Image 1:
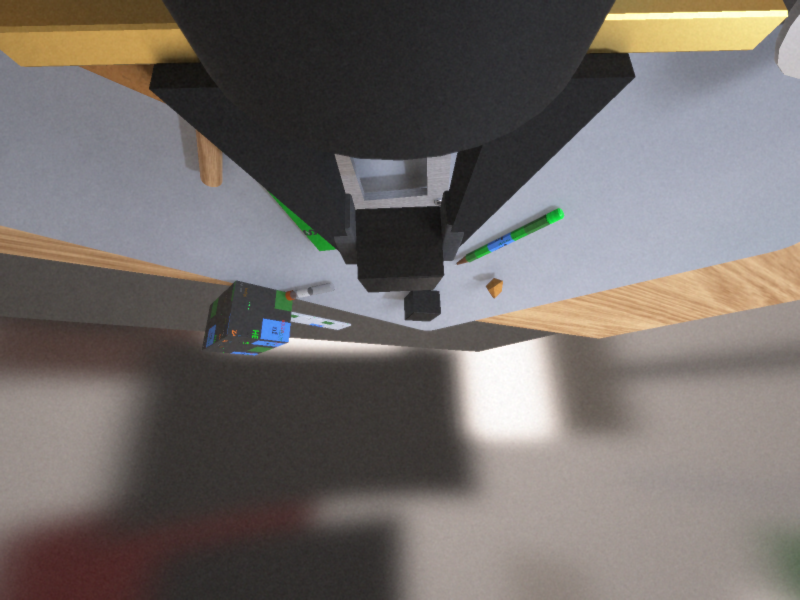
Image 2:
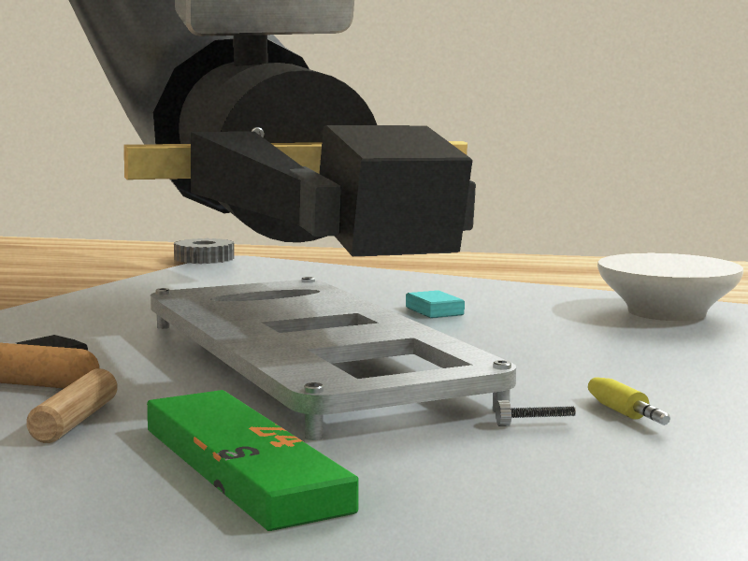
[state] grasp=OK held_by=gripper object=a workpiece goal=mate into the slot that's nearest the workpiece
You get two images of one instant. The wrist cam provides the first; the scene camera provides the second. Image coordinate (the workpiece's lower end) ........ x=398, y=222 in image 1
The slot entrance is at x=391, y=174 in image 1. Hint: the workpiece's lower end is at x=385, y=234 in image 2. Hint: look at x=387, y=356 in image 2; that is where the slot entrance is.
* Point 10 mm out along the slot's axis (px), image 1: x=392, y=190
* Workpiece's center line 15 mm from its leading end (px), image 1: x=399, y=254
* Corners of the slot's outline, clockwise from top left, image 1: x=347, y=149, x=426, y=141, x=427, y=195, x=364, y=200
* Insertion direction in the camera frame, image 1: [-0.03, -0.95, 0.32]
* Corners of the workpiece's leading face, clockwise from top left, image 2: x=318, y=217, x=415, y=214, x=457, y=252, x=352, y=256
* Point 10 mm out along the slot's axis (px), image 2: x=387, y=324
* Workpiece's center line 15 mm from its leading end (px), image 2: x=391, y=187
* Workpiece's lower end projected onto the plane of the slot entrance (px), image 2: x=384, y=349
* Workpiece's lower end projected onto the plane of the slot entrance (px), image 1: x=396, y=161
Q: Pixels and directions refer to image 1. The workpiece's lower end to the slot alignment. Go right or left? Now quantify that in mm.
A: 2.5 mm left
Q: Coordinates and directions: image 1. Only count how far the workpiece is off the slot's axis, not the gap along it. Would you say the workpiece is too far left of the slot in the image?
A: No
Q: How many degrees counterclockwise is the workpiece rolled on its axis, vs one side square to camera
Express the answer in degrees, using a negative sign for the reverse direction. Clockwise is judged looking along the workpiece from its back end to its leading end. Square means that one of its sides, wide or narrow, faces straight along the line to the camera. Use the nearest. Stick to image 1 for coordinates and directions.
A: -1
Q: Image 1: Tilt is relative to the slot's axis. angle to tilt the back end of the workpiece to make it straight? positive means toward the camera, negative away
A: +13°
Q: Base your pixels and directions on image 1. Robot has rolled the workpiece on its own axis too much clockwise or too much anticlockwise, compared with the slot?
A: clockwise
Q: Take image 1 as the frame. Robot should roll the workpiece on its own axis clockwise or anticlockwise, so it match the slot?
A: anticlockwise
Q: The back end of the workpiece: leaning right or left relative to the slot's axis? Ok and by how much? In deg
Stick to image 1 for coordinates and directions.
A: 1 degree right
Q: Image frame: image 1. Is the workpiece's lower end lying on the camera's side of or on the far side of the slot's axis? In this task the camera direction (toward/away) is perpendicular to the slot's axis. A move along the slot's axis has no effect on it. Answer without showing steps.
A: Camera's side
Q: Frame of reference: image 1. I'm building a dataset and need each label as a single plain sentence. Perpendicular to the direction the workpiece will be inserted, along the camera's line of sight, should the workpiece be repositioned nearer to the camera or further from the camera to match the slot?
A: It should be repositioned further from the camera.
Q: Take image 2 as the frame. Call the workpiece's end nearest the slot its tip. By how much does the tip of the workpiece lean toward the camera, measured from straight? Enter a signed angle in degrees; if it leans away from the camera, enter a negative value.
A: -12°
